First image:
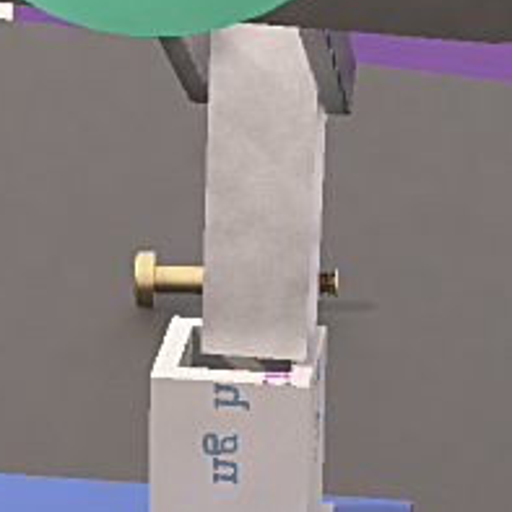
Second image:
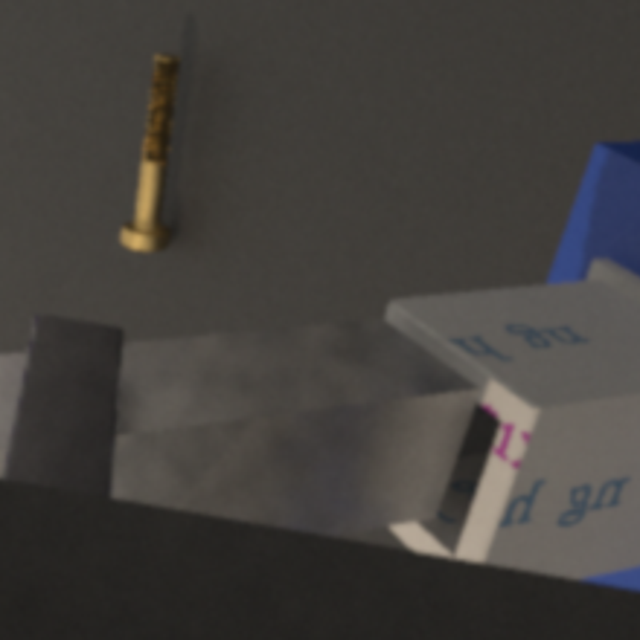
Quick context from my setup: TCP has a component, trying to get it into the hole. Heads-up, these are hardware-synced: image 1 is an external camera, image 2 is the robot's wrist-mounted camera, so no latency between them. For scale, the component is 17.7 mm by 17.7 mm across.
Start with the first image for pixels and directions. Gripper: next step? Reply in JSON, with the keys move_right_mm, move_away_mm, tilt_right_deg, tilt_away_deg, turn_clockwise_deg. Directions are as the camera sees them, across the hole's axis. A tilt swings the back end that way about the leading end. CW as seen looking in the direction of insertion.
{"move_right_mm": -3.3, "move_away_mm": -2.4, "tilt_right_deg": -1, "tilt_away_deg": 1, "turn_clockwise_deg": 0}
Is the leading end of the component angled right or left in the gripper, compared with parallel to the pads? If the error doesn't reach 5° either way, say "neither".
neither
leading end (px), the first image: [259, 336]
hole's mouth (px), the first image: [239, 349]
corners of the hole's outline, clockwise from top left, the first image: [192, 325], [301, 332], [289, 374], [176, 367]
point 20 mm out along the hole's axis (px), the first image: [241, 239]
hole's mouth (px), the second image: [426, 448]
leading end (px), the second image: [409, 417]
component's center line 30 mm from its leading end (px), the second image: [197, 445]
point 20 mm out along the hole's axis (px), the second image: [287, 469]
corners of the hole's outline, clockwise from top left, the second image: [398, 342], [502, 420], [454, 557], [360, 472]
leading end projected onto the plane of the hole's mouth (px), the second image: [418, 415]
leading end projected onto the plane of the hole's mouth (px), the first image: [259, 344]
